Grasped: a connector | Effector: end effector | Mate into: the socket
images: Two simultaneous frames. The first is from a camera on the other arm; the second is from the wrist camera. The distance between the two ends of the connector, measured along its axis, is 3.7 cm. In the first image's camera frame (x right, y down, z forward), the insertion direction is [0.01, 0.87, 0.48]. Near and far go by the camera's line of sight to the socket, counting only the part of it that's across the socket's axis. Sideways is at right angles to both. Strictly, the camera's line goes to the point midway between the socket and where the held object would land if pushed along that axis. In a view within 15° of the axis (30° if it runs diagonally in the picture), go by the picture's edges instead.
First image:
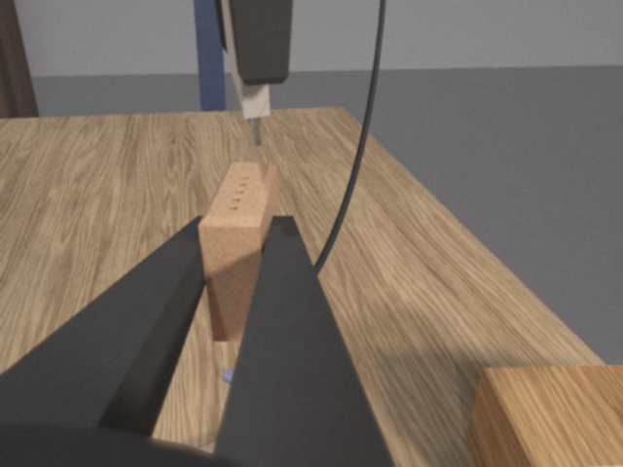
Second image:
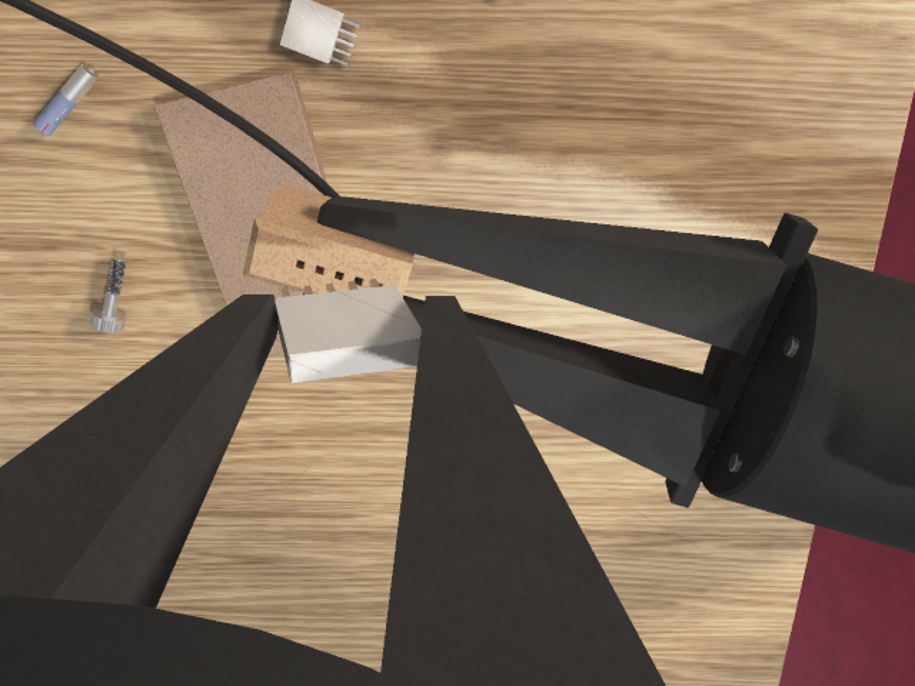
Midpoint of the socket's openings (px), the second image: [338, 276]

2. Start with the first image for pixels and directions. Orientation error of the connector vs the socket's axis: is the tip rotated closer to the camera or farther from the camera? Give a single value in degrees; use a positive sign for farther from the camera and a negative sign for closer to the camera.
18

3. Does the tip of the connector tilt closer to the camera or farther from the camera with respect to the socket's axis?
Farther
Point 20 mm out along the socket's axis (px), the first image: [233, 122]
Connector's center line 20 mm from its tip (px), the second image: [344, 323]
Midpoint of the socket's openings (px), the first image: [239, 191]
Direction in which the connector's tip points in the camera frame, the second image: [-0.30, -0.45, 0.84]
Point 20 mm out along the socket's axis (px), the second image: [326, 304]
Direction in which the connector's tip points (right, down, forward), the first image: [0.00, 0.69, 0.73]
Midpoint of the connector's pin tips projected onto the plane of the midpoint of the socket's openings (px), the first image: [255, 190]
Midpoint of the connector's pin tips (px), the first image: [251, 121]

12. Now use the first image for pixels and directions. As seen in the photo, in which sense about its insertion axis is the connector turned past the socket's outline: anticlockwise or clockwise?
anticlockwise

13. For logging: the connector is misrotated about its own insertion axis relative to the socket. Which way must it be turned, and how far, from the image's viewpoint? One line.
clockwise 17 degrees

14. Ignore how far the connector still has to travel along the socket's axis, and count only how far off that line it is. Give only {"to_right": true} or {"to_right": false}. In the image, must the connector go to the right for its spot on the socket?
{"to_right": false}

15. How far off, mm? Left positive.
-5 mm
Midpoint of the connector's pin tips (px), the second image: [329, 286]
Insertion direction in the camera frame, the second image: [0.00, -0.41, 0.91]
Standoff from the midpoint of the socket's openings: 20 mm

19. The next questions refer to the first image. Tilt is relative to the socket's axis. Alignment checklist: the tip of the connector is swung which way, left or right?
right

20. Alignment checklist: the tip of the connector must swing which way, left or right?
left
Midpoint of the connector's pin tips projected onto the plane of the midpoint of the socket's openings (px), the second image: [341, 259]
